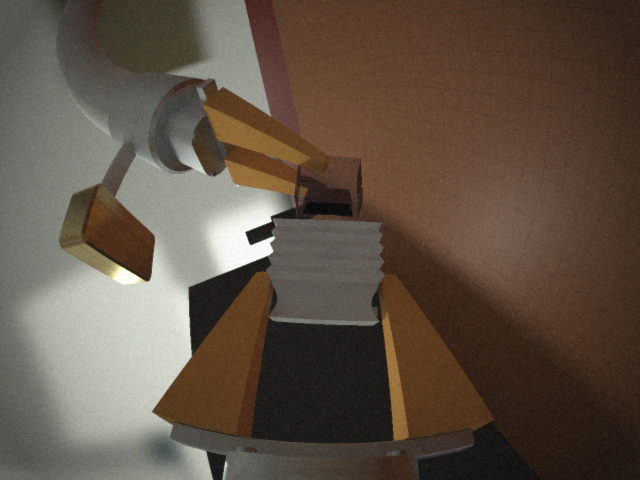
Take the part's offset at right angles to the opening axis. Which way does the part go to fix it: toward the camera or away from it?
Away from the camera, 3 mm.
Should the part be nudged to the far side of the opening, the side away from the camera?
Yes
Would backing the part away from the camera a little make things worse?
No
